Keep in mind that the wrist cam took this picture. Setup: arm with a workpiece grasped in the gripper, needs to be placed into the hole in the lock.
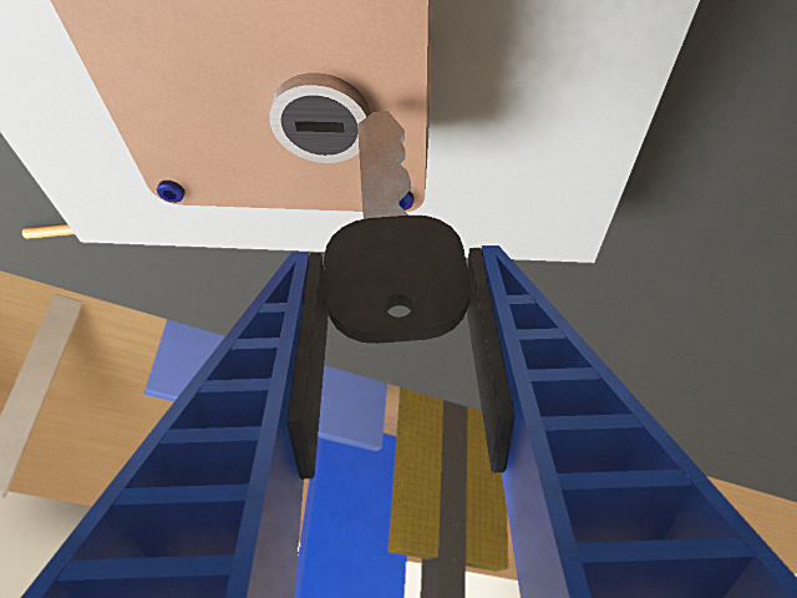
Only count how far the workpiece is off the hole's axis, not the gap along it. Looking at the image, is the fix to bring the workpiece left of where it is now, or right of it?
The fix is to bring it left.
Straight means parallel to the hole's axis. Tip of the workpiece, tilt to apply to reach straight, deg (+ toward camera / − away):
3.2°
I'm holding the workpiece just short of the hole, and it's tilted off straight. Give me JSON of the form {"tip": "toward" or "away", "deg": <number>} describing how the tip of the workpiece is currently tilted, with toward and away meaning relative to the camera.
{"tip": "away", "deg": 3.2}
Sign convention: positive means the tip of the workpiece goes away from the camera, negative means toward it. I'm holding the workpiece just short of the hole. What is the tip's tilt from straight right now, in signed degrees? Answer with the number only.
3.2
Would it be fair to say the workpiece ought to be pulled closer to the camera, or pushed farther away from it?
pushed
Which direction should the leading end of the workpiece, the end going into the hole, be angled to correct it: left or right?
right
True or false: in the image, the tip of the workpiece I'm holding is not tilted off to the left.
False
